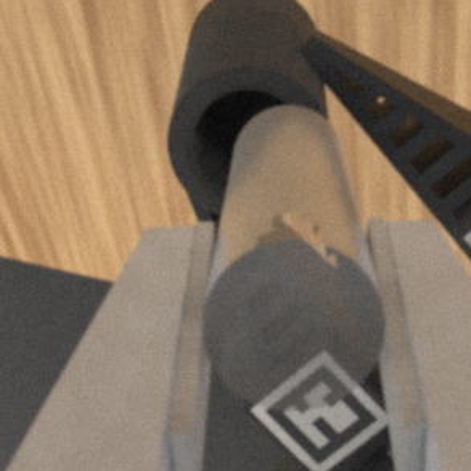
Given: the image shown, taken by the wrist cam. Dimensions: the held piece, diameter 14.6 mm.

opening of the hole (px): [249, 147]
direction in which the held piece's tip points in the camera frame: [-0.04, -0.34, 0.94]

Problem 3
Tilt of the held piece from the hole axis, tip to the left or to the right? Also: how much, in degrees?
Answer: 0°

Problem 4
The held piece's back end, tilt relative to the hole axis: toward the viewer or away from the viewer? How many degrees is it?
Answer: 10° toward

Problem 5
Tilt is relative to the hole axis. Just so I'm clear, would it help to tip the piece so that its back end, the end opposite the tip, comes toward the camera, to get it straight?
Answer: No
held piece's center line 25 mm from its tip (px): [290, 206]
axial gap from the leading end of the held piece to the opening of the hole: 4.5 mm
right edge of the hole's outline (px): [306, 148]
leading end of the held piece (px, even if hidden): [289, 159]
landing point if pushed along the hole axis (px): [288, 146]
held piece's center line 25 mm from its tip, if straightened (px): [291, 241]

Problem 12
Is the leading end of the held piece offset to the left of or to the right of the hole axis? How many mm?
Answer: 5.3 mm right

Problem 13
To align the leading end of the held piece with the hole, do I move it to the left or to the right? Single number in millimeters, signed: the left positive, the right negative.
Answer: 5.3
